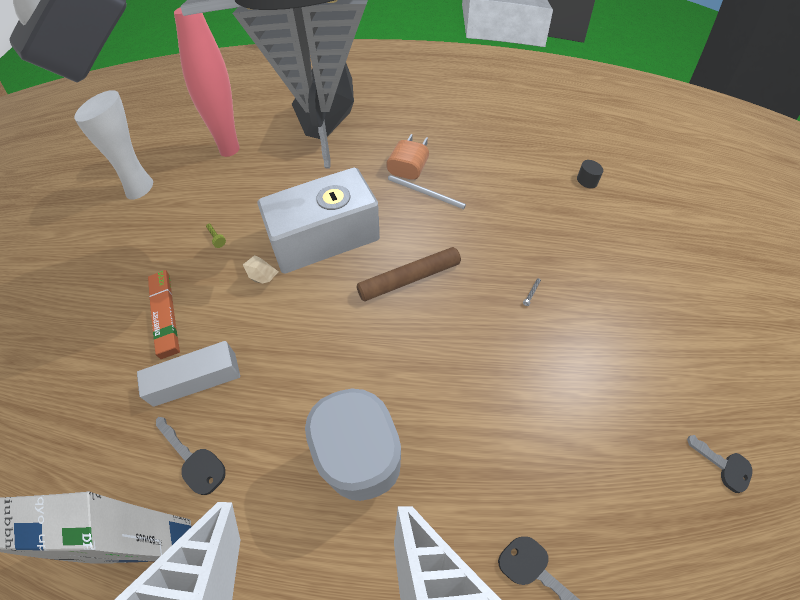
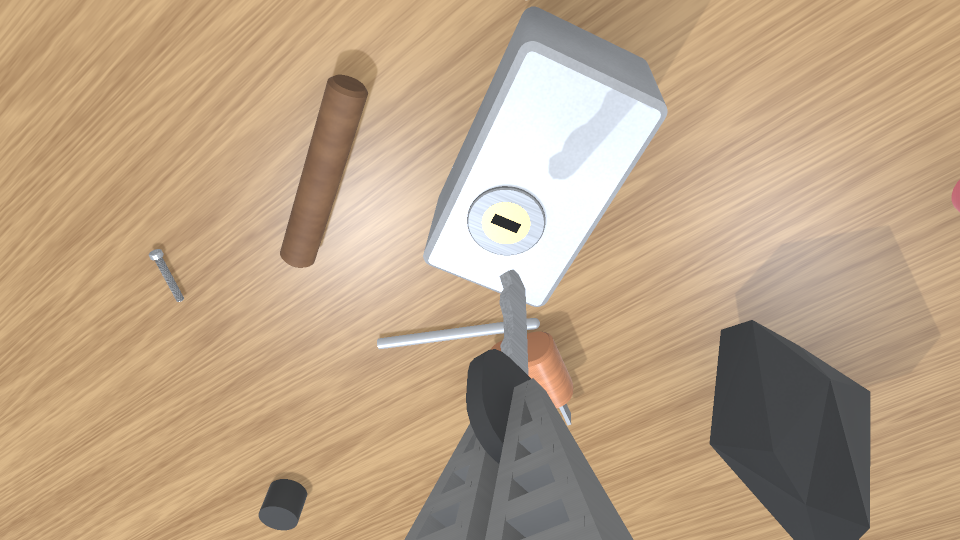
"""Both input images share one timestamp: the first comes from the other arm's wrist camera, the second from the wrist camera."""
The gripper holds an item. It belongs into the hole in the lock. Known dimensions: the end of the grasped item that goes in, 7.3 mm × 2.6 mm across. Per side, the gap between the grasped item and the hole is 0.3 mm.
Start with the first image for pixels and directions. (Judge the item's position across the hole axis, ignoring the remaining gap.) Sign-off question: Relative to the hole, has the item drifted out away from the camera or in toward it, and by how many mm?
Out away from the camera, 2.7 mm
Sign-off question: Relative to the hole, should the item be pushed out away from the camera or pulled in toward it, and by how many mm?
In toward the camera, 2.7 mm
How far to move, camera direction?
2.7 mm toward the camera.
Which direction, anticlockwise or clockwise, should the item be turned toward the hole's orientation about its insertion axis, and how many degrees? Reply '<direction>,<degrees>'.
anticlockwise,28
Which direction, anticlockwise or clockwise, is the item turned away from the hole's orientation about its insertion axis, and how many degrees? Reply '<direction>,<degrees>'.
clockwise,28
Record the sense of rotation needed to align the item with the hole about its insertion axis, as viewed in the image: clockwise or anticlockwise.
anticlockwise
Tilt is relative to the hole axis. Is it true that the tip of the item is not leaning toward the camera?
No
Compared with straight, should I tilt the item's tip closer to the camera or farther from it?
Farther from the camera.
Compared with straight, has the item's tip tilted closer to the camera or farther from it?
Closer to the camera.
